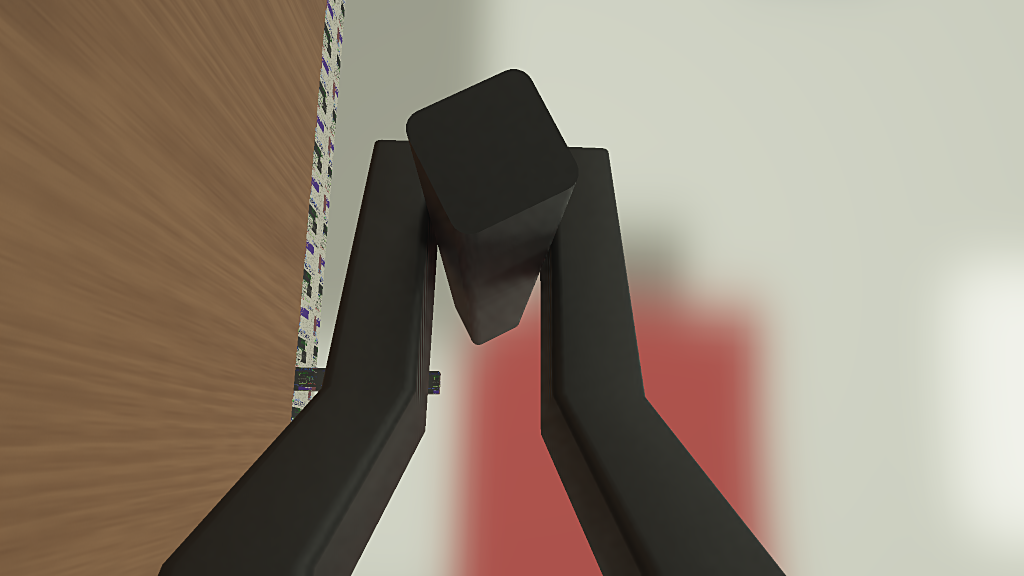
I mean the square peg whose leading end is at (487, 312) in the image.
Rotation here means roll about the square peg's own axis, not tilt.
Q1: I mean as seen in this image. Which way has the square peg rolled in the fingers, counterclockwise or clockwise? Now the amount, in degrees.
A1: Counterclockwise, 28°
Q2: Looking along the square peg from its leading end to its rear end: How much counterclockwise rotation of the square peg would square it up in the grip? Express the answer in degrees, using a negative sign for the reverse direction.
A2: 28
